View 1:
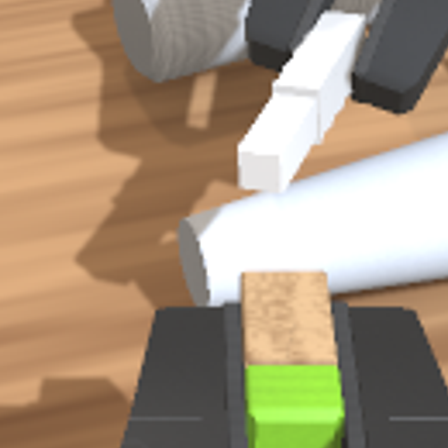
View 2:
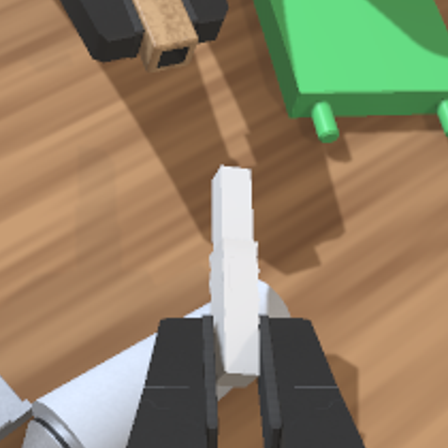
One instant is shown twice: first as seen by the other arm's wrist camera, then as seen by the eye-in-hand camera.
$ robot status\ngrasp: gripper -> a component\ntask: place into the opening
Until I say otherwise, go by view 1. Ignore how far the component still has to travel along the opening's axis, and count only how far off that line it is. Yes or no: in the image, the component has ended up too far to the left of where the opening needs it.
Yes
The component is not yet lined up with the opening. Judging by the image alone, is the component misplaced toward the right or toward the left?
Toward the left
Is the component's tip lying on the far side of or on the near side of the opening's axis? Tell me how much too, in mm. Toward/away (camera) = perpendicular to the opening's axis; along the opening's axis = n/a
Near side, 1 mm
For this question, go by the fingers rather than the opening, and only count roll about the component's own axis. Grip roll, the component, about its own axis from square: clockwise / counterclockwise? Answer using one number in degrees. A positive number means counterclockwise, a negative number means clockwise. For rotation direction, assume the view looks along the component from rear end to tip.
-15
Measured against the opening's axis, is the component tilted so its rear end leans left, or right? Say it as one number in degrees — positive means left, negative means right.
-21
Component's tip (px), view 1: (259, 172)
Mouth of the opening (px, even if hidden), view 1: (281, 303)
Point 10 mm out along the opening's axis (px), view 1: (277, 251)
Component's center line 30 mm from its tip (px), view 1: (329, 62)
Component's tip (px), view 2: (231, 174)
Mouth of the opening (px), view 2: (173, 57)
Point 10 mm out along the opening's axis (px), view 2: (191, 101)
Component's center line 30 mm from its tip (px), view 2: (234, 333)
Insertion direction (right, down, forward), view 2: [-0.34, -0.90, 0.26]
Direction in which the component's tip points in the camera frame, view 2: [0.01, -0.93, 0.36]
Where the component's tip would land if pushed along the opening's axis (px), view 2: (180, 54)
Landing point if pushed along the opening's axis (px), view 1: (269, 299)
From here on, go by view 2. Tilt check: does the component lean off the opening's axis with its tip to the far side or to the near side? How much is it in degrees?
Far side, 10°
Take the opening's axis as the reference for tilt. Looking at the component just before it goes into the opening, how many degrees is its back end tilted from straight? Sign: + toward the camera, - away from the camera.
+10°
